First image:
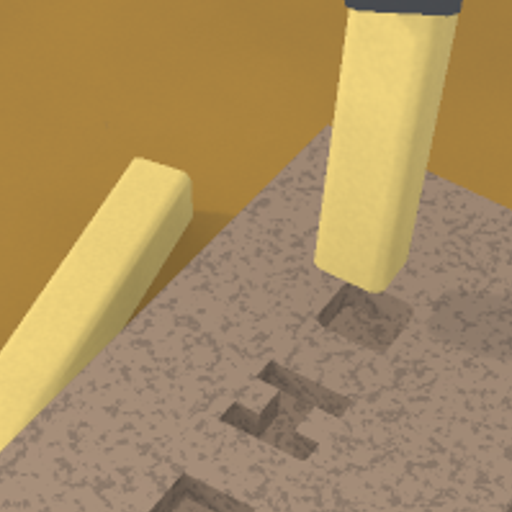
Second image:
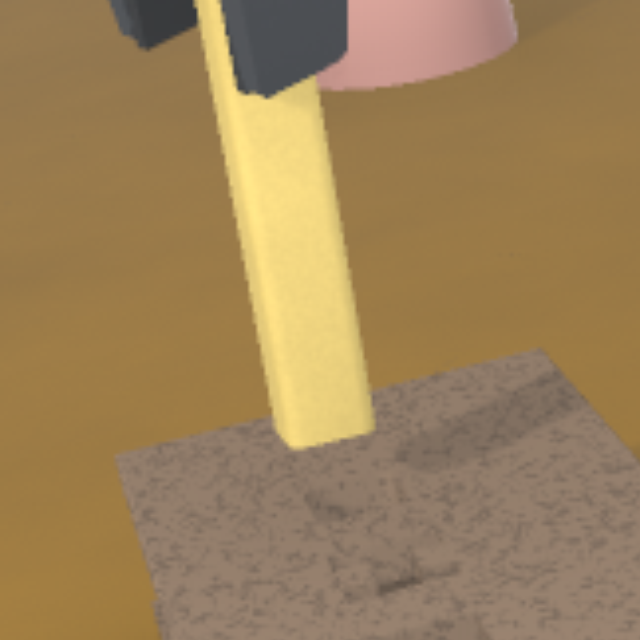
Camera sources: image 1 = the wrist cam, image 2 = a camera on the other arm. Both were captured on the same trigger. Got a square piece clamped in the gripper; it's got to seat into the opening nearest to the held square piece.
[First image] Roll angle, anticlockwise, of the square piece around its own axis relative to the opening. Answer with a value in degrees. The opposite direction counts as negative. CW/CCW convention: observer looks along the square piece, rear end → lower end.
+3
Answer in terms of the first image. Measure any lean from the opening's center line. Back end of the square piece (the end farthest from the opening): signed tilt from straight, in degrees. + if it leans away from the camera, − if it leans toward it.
2°
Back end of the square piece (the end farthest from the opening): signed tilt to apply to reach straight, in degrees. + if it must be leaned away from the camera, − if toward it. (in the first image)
-2°
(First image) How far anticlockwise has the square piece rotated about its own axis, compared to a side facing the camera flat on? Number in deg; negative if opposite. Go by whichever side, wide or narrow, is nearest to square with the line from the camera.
-19
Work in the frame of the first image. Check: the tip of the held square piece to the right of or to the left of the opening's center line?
left
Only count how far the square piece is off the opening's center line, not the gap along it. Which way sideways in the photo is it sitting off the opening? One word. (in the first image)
left
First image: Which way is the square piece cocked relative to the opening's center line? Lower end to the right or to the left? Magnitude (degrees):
3° left
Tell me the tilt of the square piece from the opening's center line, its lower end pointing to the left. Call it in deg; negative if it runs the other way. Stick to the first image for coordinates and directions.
+3
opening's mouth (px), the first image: [366, 315]
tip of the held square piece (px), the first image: [361, 259]
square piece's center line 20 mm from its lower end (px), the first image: [384, 125]
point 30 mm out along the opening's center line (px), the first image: [388, 124]
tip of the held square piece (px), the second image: [325, 428]
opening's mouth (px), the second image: [355, 496]
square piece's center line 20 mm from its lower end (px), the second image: [293, 252]
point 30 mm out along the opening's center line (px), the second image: [301, 240]
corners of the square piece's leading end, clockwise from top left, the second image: [272, 426], [357, 406], [379, 430], [291, 451]
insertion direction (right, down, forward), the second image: [0.18, 0.88, 0.44]
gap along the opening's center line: 9 mm
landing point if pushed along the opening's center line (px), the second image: [340, 499]
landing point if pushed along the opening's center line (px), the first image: [356, 309]
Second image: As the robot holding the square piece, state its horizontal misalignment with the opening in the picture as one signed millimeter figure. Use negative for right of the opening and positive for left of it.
+2 mm
